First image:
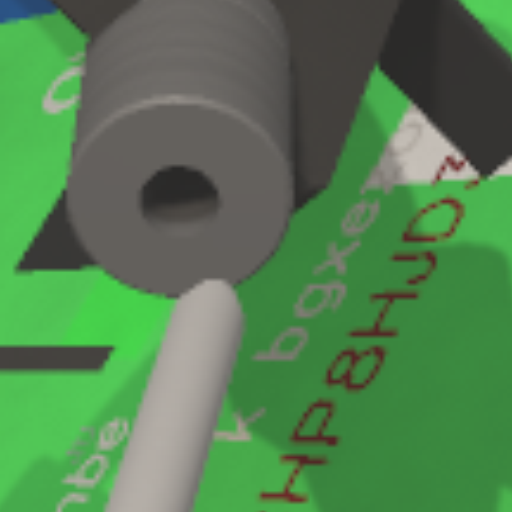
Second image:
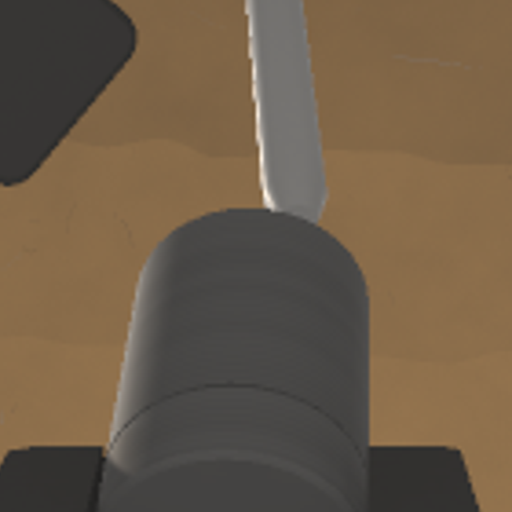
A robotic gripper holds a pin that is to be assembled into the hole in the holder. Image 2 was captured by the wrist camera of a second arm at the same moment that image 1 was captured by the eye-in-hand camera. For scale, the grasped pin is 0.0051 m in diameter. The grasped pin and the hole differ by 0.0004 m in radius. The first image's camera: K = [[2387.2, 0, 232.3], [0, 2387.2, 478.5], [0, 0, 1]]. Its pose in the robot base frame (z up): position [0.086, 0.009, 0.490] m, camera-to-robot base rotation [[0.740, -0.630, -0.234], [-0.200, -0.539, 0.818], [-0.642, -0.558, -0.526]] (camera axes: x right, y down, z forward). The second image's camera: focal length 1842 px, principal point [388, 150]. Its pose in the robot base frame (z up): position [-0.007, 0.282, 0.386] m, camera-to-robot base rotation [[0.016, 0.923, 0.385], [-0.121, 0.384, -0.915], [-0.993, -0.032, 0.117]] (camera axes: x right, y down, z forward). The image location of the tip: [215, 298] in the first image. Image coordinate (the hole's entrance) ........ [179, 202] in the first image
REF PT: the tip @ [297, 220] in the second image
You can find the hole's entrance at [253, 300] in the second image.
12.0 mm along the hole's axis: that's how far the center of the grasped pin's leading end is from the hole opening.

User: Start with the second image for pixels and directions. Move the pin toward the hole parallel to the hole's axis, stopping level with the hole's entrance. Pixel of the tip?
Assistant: [292, 314]

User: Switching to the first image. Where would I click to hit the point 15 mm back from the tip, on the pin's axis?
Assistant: [179, 412]

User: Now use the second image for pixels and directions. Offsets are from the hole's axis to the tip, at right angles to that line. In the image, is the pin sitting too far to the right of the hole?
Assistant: Yes

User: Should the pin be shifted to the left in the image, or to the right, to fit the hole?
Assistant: It should be shifted to the left.

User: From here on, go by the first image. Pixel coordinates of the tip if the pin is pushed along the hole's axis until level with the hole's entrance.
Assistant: [217, 217]

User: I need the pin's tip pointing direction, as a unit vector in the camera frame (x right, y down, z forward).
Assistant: [0.15, -0.55, 0.82]

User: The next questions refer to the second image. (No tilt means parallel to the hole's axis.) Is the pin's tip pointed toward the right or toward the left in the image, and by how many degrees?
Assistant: Toward the right, 6°

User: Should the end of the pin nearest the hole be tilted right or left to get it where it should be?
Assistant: left

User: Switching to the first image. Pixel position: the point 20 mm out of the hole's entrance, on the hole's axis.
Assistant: [171, 343]

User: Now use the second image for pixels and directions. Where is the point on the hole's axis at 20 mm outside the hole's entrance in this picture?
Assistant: [266, 152]

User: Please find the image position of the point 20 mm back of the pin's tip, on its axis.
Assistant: [282, 73]

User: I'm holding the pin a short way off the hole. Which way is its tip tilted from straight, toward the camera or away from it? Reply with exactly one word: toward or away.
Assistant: away

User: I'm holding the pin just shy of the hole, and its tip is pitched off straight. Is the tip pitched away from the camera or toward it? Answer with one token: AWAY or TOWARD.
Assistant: AWAY
